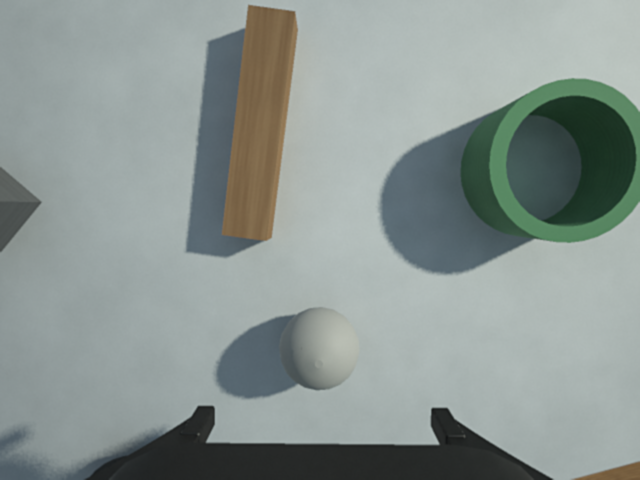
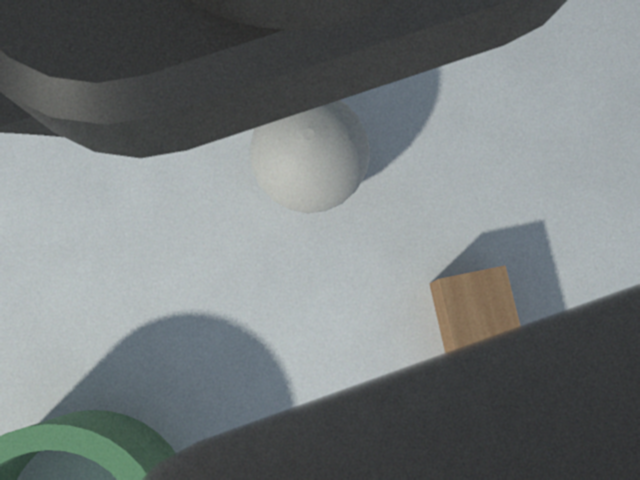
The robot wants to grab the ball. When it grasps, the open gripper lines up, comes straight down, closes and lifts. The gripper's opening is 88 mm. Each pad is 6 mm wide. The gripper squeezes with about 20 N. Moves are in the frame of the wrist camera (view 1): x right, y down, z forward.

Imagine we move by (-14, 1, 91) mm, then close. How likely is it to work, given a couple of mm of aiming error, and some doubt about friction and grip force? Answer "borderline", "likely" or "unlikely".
borderline

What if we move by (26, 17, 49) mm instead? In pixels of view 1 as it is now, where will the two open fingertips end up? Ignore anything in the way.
(288, 404) and (452, 405)

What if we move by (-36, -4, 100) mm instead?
(201, 341) and (332, 342)

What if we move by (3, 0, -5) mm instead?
(220, 420) and (442, 422)

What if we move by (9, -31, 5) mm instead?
(240, 337) and (449, 338)

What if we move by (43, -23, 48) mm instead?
(320, 331) and (485, 332)

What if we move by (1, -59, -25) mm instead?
(197, 278) and (453, 279)

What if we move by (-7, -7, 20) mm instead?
(210, 381) and (401, 382)

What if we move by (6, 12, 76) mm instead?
(259, 377) and (403, 378)
